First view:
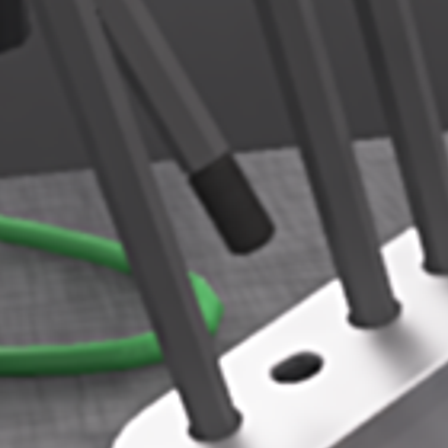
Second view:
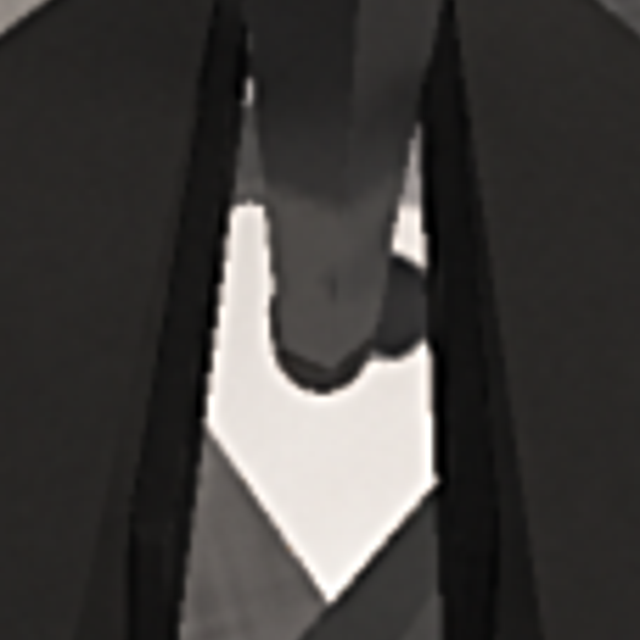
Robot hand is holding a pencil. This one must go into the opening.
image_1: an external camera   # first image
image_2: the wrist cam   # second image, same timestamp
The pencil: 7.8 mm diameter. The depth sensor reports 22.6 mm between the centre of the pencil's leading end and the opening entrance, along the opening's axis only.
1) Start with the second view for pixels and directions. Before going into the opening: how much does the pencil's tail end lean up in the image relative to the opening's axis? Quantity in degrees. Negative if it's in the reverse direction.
15

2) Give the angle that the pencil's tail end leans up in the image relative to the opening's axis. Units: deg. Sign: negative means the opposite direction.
15

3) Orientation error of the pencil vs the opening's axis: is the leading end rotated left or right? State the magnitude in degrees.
Left, 13°

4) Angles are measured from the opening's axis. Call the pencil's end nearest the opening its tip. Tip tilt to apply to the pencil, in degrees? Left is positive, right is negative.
-13°
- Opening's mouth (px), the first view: (296, 367)
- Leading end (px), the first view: (256, 246)
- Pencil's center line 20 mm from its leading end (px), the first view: (188, 131)
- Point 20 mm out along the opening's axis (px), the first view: (261, 260)
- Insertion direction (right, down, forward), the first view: [0.34, 0.82, 0.46]
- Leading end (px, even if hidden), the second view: (322, 340)
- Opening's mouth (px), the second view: (382, 304)
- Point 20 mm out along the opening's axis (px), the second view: (330, 335)
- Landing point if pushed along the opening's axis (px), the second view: (382, 304)
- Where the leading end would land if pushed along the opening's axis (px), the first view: (296, 367)

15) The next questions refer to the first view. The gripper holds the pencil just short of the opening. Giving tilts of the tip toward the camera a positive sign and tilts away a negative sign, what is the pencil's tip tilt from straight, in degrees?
+16°

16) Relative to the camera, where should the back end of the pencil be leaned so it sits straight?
Toward the camera
